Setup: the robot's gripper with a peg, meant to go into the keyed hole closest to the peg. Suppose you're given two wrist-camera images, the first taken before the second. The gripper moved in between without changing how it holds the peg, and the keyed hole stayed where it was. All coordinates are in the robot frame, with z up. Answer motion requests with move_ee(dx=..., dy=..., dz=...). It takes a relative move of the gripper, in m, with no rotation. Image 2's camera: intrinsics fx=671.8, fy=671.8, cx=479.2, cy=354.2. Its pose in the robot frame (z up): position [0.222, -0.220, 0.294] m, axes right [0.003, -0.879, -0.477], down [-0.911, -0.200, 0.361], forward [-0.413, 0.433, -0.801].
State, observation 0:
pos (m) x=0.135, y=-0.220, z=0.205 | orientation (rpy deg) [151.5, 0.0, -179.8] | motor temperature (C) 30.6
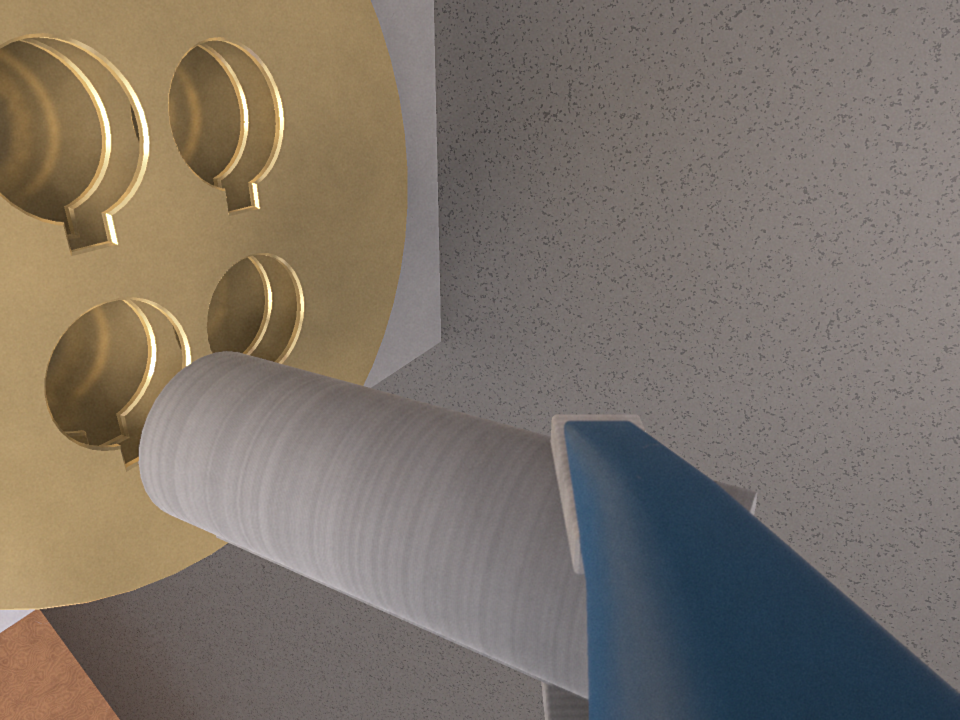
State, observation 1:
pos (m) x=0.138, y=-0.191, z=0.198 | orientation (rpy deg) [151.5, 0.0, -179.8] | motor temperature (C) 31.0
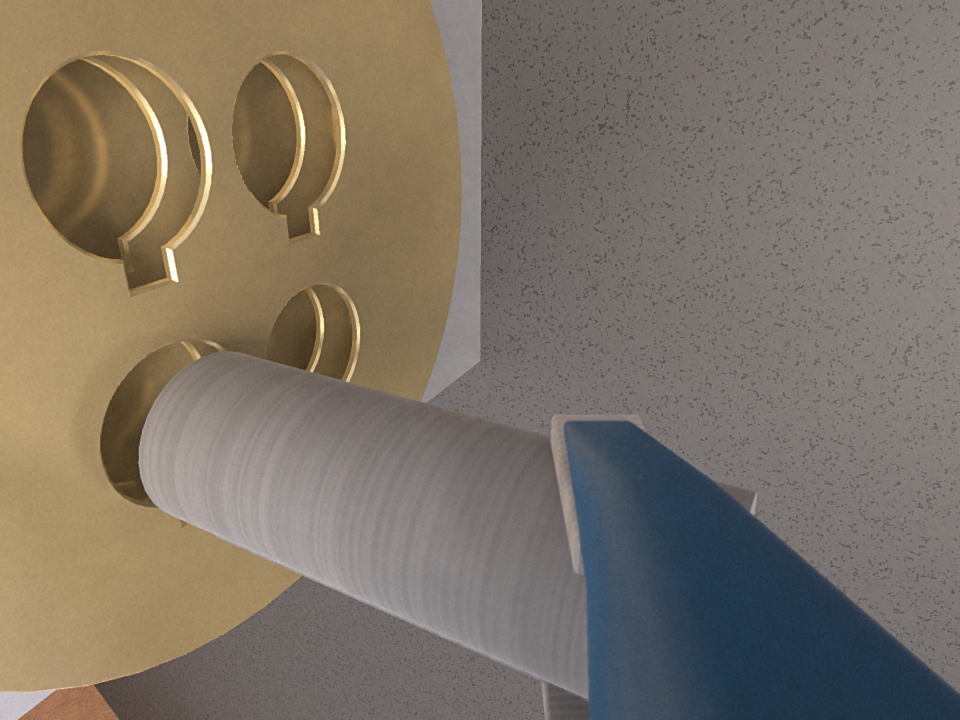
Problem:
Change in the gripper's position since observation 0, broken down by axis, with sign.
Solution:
x=0.003, y=0.029, z=-0.007
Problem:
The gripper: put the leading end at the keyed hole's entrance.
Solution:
move_ee(dx=0.000, dy=0.011, dz=0.000)
